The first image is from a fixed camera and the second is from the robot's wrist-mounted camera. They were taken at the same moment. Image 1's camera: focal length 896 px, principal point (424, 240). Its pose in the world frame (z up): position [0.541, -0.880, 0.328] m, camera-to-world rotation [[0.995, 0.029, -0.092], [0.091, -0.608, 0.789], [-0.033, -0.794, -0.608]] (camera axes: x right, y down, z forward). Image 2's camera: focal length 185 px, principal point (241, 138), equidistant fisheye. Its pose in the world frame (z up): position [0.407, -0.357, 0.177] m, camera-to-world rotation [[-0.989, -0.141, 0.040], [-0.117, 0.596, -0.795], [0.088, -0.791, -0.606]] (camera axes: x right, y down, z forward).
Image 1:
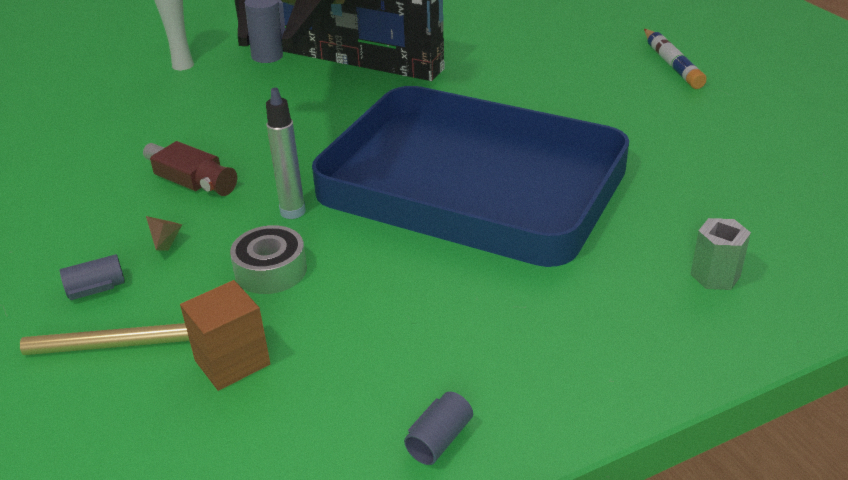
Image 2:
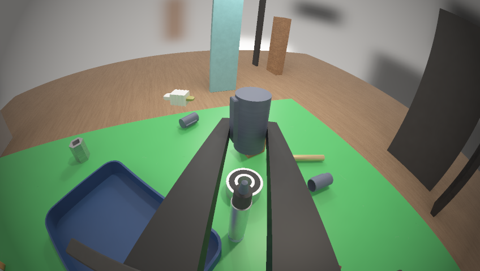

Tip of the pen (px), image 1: (274, 89)
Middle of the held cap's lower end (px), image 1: (267, 56)
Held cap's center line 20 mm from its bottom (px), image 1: (263, 22)
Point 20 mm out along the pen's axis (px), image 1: (269, 57)
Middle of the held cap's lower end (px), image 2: (248, 145)
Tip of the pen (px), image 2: (244, 182)
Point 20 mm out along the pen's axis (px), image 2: (248, 159)
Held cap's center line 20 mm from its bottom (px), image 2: (251, 114)
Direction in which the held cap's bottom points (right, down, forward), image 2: [-0.05, 0.79, 0.61]
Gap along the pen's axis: 24 mm
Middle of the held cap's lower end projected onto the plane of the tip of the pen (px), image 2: (244, 173)
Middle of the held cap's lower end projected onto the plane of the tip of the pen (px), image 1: (273, 95)
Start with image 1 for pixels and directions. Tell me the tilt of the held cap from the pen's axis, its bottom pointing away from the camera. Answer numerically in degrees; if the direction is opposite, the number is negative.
0
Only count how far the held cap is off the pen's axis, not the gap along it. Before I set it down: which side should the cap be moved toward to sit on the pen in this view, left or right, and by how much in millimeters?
Right, 1 millimeter
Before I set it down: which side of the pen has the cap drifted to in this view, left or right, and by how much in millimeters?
Left, 1 millimeter
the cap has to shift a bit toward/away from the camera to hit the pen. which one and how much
away, 7 mm
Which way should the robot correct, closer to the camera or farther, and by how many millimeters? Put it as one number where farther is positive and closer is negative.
+7 mm
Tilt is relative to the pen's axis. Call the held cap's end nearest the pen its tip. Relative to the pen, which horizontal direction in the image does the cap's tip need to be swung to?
Right
